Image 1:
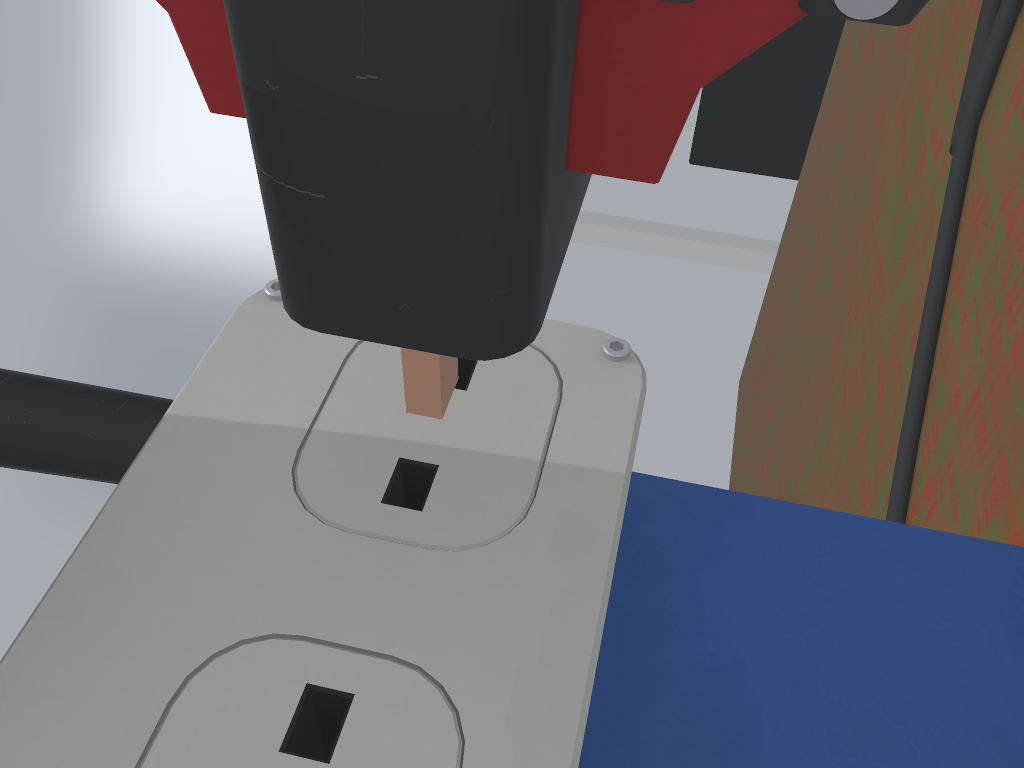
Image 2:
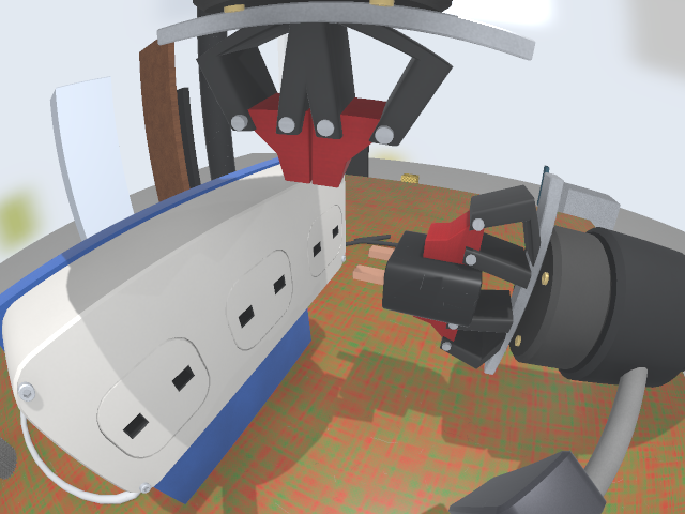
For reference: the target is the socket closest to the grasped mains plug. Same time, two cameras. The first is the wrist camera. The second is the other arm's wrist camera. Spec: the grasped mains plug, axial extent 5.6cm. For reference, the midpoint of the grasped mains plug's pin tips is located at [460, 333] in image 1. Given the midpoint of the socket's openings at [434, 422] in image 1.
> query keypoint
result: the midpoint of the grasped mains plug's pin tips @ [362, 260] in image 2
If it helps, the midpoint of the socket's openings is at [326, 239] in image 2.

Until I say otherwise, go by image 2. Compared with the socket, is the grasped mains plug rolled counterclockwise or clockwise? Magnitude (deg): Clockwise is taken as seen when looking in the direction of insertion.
Clockwise, 1°
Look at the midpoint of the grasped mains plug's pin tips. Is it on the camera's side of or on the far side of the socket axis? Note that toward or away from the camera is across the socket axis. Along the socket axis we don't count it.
Camera's side
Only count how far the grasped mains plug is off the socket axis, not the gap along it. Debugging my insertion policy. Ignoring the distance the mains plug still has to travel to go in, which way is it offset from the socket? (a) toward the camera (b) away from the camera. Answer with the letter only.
a
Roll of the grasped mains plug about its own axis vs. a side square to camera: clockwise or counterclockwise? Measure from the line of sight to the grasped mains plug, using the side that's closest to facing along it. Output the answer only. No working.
Counterclockwise
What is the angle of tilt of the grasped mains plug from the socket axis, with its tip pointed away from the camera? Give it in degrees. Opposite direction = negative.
0
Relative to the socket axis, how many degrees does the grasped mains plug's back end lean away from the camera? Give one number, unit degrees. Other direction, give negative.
0
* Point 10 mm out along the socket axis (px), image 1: [431, 371]
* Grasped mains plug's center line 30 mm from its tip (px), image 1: [454, 99]
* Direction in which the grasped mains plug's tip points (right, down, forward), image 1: [-0.03, 0.70, 0.71]
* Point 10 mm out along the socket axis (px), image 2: [344, 243]
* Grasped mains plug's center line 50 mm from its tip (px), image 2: [463, 280]
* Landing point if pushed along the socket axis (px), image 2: [323, 252]
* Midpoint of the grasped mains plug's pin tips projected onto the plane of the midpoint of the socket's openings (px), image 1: [461, 454]
